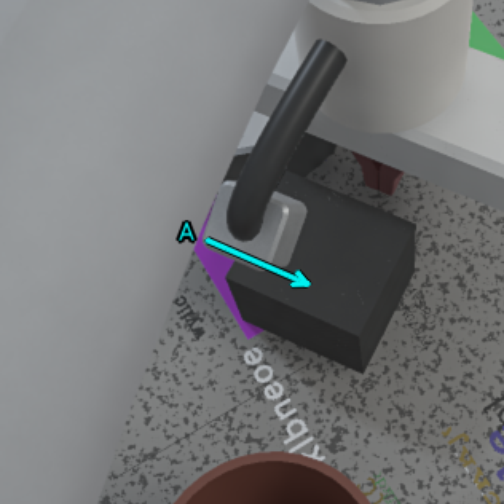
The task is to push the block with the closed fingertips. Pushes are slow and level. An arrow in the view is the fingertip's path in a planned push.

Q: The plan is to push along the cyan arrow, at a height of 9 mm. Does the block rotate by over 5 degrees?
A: No.
